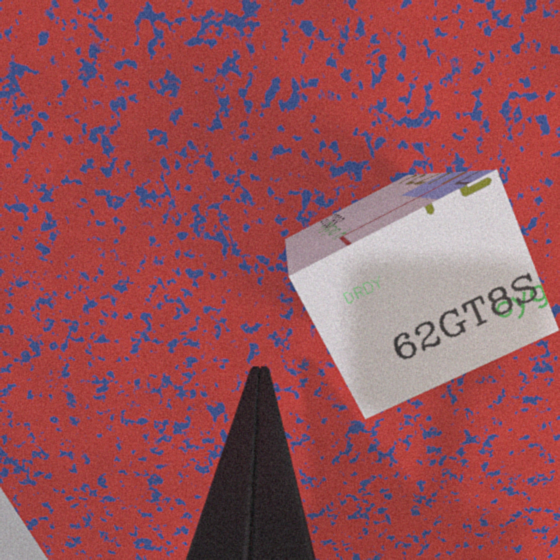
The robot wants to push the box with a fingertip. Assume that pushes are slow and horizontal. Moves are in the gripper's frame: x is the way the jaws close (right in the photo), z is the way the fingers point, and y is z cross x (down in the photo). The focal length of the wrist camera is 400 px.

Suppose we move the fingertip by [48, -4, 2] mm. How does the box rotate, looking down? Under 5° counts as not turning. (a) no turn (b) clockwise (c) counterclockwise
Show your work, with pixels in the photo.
The push goes from [260, 369] to [399, 356].
In the photo, it goes mostly right.
The center of mass is at [390, 274]. Projected to the push's height, it's at [406, 287].
The push's line passes below the center of mass.
Pushing right, below the center of mass, turns it counterclockwise.
Answer: c

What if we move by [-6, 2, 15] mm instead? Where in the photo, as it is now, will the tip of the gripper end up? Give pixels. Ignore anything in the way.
[247, 343]

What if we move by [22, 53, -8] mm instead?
[319, 470]
